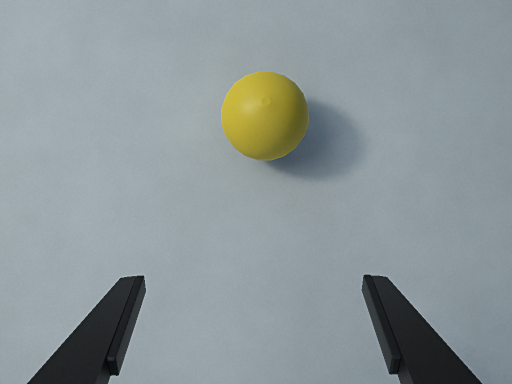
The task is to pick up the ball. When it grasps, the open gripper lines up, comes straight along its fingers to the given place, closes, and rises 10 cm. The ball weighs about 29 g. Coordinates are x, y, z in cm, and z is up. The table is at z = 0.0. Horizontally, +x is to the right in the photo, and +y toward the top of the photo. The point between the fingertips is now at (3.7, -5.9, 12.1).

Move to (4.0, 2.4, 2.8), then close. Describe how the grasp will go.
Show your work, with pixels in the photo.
Open fingertips: (198, 110) and (320, 110)
Their height above the table: 2.8 cm
Way in: clear.
The fingers overlap it by 1.9 cm from their tips.
Width at the pads: 4.2 cm
Once gripped, the pads press on it about 10° from head-on.
Weight: about 29 g
Center of mass: (264, 116)
The pads can hold that.
Answer: It's held firmly, and lifts cleanly.
